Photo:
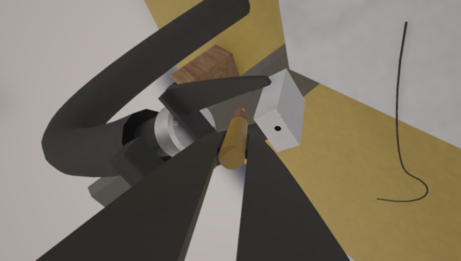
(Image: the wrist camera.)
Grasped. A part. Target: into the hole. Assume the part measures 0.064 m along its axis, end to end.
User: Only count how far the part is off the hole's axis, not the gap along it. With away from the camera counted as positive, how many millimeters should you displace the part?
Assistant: 5.8 mm
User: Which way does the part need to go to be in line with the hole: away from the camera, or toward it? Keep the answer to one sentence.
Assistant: It needs to go away from the camera.
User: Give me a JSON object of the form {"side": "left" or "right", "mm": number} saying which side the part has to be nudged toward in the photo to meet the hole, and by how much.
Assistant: {"side": "right", "mm": 23.6}
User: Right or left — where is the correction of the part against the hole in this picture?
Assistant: Right
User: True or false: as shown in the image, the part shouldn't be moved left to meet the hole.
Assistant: True
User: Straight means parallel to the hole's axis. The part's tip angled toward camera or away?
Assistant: away
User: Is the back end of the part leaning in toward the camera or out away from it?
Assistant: toward
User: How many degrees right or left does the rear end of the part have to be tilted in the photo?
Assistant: 5° left.
